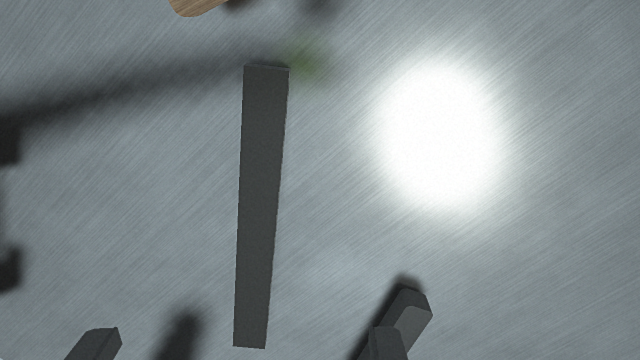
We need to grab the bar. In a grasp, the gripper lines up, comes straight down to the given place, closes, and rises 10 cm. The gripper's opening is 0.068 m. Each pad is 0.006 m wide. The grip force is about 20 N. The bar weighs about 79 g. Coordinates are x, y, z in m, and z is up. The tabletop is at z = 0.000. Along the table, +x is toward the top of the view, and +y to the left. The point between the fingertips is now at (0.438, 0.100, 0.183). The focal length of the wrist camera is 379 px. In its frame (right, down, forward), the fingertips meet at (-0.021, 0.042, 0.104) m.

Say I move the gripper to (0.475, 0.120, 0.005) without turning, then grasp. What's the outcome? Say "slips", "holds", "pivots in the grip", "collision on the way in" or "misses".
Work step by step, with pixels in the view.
Open fingertips: (207, 80) and (310, 79)
Their height above the table: 0.005 m
Way in: clear.
The fingers overlap it by 0.008 m from their tips.
Width at the pads: 0.029 m
Once gripped, the pads press on it about 5° from head-on.
Weight: about 79 g
Center of mass: (257, 228), 0.114 m horizontally from the middle of where it's gripped
The pads can hold that.
Answer: holds
